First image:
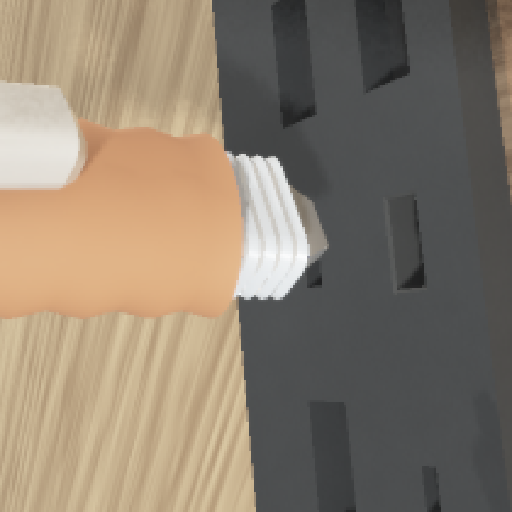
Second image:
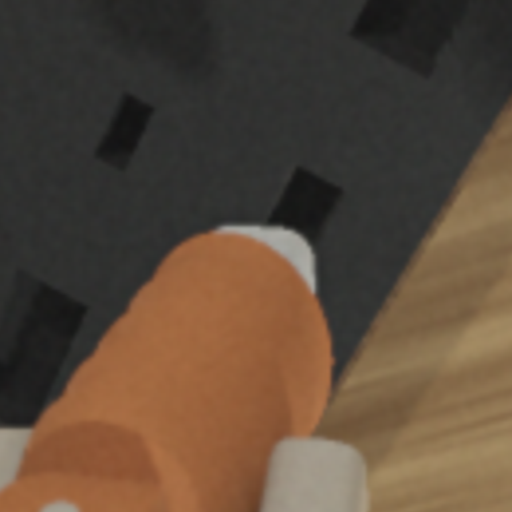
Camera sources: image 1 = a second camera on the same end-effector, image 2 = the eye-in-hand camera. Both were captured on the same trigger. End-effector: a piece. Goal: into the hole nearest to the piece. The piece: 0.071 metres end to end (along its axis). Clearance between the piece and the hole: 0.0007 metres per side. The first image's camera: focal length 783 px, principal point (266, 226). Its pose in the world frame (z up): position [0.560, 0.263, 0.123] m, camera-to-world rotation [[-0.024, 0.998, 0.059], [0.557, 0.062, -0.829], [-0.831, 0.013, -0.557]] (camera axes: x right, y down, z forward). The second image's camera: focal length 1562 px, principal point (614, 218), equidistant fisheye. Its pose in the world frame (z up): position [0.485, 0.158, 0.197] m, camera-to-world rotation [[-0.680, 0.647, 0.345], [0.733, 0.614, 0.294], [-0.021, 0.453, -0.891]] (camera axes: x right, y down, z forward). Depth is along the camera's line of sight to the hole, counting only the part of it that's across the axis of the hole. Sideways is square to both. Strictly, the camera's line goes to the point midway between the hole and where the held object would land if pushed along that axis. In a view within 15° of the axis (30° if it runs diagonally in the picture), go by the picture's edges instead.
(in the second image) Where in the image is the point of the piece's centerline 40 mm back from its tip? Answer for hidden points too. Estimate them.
(155, 485)

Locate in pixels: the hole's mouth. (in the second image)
(294, 225)

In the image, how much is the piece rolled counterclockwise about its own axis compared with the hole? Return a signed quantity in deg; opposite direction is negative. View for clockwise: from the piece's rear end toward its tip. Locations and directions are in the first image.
29

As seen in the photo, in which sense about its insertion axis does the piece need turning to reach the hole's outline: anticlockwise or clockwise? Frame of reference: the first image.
clockwise

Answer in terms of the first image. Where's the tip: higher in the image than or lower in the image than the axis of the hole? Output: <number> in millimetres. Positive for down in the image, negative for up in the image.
-2

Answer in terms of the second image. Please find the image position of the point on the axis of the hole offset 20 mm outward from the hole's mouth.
(254, 317)

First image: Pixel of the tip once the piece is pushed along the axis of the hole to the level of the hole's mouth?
(405, 227)

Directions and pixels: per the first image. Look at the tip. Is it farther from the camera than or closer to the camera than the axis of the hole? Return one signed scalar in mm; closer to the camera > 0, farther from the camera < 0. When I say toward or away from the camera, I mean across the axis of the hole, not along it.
0

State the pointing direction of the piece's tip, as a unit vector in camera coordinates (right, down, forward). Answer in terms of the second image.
[0.05, -0.36, 0.93]

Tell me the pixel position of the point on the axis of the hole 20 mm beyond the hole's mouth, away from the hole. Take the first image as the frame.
(288, 246)

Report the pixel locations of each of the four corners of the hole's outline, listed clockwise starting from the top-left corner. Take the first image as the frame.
(385, 200), (413, 193), (423, 286), (395, 289)

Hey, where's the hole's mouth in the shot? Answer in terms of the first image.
(404, 242)

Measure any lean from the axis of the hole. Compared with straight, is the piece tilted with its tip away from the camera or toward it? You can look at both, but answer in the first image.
It's tilted with its tip toward the camera.

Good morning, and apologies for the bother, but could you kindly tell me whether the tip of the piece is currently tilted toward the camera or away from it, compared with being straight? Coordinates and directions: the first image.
Toward

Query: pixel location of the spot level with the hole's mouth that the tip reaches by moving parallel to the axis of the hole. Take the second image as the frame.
(306, 214)

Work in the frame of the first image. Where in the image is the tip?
(315, 229)

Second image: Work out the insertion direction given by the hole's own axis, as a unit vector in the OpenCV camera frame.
[0.02, -0.45, 0.89]

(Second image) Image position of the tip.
(276, 284)

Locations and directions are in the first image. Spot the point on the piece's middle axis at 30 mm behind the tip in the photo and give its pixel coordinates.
(86, 216)

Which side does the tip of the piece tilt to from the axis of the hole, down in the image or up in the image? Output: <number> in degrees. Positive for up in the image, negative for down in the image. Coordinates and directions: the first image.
-4
